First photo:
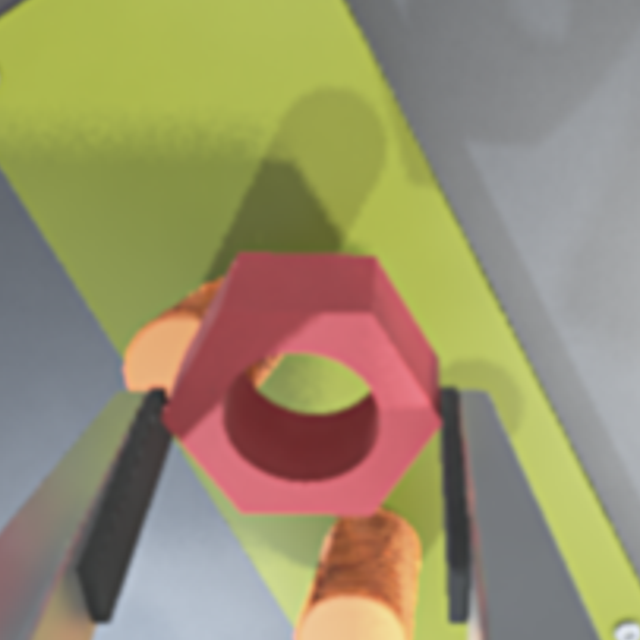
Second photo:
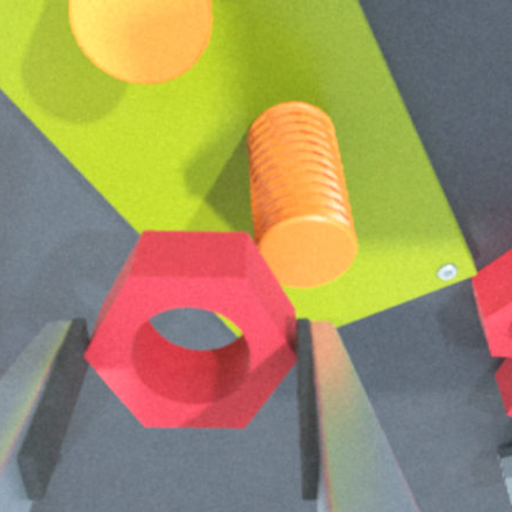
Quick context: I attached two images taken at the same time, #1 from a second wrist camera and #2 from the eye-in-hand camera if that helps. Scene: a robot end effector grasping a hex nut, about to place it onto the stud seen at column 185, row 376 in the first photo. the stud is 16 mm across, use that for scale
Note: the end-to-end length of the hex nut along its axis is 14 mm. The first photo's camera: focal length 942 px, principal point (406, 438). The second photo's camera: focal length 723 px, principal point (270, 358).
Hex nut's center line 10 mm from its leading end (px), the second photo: (193, 343)
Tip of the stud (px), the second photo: (306, 255)
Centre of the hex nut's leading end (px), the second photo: (199, 306)
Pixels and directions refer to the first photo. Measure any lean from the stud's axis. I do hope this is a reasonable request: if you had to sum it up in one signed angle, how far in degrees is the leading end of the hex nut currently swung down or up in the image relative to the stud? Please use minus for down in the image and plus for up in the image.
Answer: +17°
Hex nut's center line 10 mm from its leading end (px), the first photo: (304, 402)
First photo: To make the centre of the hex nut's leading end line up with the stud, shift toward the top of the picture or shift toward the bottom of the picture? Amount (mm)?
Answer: Down, 4 mm
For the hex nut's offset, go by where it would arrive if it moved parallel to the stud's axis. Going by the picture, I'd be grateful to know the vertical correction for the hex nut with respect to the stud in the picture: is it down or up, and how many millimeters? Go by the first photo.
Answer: Down, 4 mm
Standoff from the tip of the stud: 5 mm
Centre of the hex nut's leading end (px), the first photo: (312, 354)
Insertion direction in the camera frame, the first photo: [0.06, -0.33, 0.94]
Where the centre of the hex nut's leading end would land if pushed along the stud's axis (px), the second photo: (198, 280)
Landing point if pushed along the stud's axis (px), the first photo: (318, 343)
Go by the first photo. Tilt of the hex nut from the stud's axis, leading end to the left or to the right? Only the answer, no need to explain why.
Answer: Left
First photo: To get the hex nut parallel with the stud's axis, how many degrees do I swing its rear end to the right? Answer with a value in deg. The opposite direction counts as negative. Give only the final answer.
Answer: -4
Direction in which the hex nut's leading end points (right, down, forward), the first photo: [0.00, -0.59, 0.81]
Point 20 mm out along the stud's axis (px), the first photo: (130, 427)
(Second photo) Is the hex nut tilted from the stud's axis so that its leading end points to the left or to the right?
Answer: Right
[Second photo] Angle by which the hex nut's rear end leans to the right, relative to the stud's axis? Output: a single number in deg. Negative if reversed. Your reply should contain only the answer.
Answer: -3
